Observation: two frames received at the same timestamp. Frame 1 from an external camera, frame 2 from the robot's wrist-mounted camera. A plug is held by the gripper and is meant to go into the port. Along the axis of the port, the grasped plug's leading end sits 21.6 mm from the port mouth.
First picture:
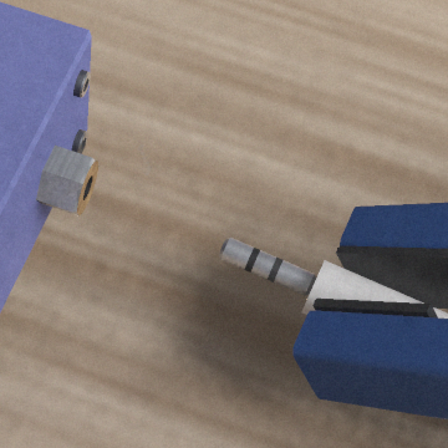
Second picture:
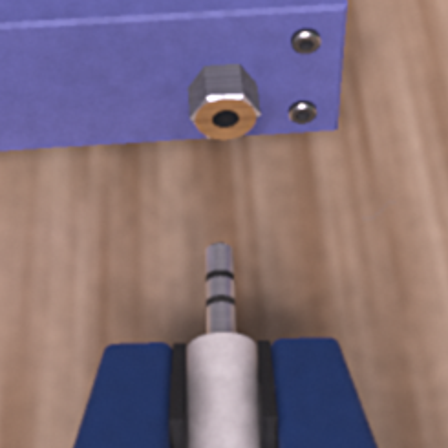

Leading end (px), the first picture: (222, 246)
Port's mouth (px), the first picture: (87, 187)
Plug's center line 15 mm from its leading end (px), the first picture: (319, 289)
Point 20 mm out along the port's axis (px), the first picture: (217, 231)
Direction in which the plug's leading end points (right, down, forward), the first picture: [-0.91, -0.40, 0.13]
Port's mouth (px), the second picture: (225, 118)
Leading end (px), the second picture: (219, 247)
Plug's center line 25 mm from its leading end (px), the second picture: (223, 437)
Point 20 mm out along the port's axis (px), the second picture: (236, 236)
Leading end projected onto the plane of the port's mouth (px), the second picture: (208, 119)
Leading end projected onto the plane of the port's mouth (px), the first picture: (82, 199)

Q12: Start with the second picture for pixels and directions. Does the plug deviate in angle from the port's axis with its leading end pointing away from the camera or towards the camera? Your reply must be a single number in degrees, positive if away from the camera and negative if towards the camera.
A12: -5

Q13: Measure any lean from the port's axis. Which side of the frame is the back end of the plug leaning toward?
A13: Left

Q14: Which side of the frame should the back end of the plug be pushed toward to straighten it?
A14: Right

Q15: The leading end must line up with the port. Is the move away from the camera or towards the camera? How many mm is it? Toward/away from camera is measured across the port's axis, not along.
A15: 0 mm

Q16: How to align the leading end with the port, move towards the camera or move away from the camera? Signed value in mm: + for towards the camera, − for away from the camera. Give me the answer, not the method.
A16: 0

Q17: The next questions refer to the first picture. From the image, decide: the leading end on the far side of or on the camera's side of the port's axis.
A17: Camera's side

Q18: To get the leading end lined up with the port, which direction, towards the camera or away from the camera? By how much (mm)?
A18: Away, 1 mm

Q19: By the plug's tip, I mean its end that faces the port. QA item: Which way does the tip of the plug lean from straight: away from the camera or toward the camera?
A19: The tip leans 3° toward the camera.

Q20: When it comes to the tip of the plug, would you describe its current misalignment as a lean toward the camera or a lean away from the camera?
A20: Toward
